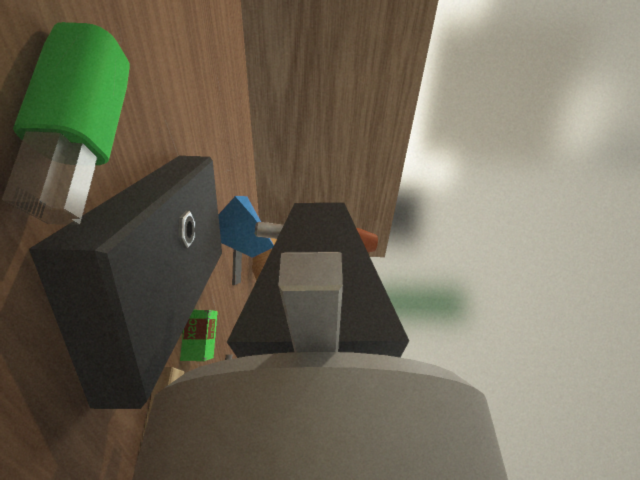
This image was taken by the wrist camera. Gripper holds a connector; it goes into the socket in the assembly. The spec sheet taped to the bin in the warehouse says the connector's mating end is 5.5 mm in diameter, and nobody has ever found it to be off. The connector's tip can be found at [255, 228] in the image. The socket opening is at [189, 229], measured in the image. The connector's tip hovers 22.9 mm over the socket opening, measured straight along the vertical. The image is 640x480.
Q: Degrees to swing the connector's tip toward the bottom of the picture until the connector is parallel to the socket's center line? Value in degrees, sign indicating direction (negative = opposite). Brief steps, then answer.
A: Tip at [255, 228]
30 mm back along its center line: [336, 238]
If it were straight, that would be at [337, 231]
The difference has a component of 7.6 px toward the bottom of the picture
At about 2.7 px/mm, that's 7.6 / 2.7 = 2.8 mm
Its back end leans asin(2.8 / 30) = 5° that way, so its tip points toward the top of the picture
Answer: 5
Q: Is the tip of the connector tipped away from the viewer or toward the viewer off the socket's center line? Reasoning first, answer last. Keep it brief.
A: If it were straight, the connector would be seen about 81° from end-on
It's seen about 87° from end-on
Its back end leans 87 - 81 = 6° away from the viewer, so its tip points toward the viewer
Answer: toward
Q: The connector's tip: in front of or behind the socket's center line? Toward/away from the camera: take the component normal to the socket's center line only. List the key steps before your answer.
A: Tip at [255, 228], socket at [189, 229]
Gap along the axis ≈ 22.9 mm
Pushed straight in, it lands at [191, 227]
Its miss has a component of 1.9 px away from the viewer
Scale that way ≈ 0.98 px/mm
Offset = 1.9 / 0.98 = 1.9 mm
Answer: behind
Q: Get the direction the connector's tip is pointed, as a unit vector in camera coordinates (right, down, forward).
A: [-0.98, -0.12, -0.14]
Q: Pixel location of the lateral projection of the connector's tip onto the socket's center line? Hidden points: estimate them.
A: [254, 231]
